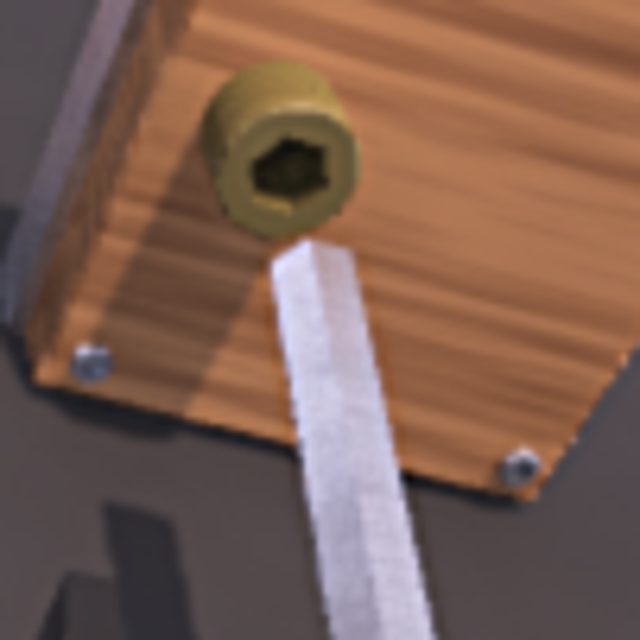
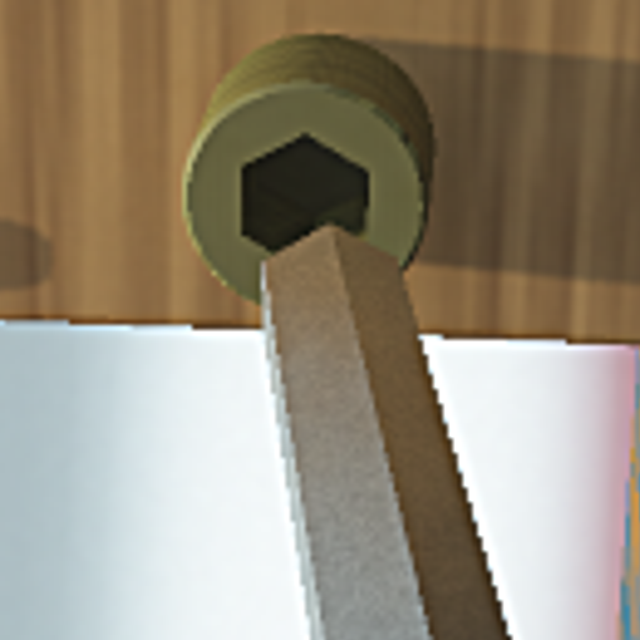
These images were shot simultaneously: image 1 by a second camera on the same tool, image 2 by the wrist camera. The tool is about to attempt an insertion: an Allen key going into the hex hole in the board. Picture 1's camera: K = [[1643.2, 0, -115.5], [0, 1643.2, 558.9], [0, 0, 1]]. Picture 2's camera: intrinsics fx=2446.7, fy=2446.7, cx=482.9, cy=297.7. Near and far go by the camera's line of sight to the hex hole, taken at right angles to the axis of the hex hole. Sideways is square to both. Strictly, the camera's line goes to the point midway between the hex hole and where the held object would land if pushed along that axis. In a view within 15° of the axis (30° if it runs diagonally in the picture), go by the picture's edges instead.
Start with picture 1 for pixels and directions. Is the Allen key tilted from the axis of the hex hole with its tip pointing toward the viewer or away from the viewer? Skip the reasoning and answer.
toward
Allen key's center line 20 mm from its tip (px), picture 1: [337, 407]
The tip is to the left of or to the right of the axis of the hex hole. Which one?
left
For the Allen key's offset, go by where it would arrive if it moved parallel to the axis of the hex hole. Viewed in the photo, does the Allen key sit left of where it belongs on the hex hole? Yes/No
Yes
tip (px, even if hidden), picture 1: [311, 271]
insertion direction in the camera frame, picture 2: [0.02, -0.37, 0.93]
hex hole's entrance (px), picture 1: [289, 174]
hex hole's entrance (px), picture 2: [304, 203]
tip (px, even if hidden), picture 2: [329, 292]
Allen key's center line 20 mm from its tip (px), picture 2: [364, 451]
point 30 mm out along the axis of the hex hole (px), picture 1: [354, 323]
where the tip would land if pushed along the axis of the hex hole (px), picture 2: [347, 200]
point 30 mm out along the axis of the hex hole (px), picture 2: [255, 399]
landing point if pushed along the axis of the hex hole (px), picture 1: [281, 197]
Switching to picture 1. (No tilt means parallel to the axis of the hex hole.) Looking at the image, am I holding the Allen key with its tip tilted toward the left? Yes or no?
No
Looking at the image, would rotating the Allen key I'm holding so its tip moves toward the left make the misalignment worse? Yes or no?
No
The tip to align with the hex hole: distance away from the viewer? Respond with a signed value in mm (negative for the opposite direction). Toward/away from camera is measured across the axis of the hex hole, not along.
-2.1
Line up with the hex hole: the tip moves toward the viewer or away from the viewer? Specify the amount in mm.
toward, 2.1 mm
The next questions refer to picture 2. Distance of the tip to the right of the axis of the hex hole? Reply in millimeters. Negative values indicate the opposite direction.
2.6
